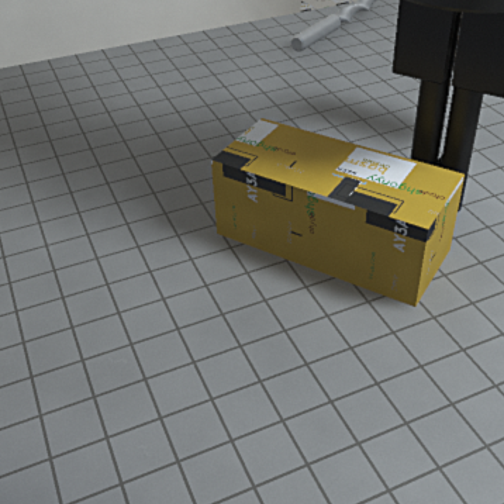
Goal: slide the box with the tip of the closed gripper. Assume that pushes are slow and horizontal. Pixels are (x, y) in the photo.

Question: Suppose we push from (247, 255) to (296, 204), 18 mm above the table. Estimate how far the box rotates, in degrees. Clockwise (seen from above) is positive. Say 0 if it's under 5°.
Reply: 20
